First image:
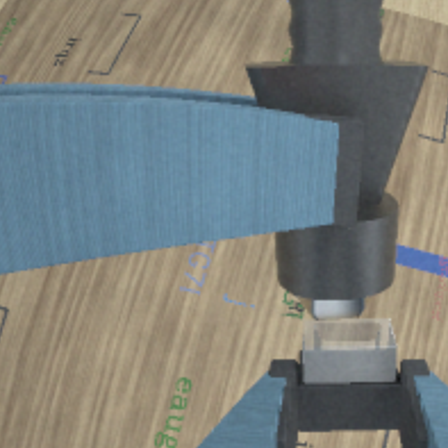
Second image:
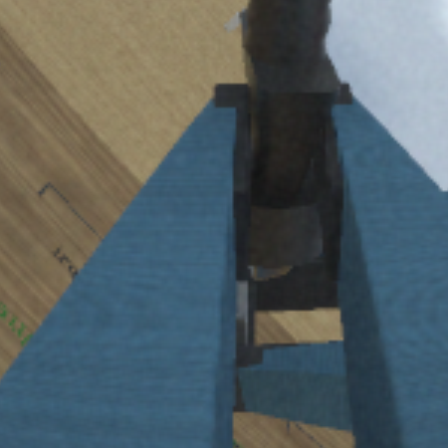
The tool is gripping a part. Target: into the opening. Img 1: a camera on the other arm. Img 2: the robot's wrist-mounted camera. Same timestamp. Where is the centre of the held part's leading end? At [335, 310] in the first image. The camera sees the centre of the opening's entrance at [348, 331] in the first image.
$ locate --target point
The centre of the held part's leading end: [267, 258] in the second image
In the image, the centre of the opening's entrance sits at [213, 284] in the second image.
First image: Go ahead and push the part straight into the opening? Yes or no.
No. Swing the part's rear end 4° farther from the camera, pivoting on its tip. Roll it 8° clockwise, as seen from its rear end. Shift the part 0.3 cm right and 1.2 cm farther from the camera. Then slide it straight in.
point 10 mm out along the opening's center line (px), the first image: [349, 293]
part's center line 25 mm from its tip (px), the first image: [335, 197]
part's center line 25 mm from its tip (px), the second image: [275, 165]
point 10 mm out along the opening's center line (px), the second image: [211, 252]
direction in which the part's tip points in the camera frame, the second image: [-0.06, 0.89, 0.46]
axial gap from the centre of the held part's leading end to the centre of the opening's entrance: 1.2 cm
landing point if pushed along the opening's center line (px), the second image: [267, 295]
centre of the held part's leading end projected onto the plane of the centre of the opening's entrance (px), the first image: [335, 357]
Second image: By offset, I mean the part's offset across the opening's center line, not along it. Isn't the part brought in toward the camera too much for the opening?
Yes
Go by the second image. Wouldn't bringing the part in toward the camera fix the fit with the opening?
No
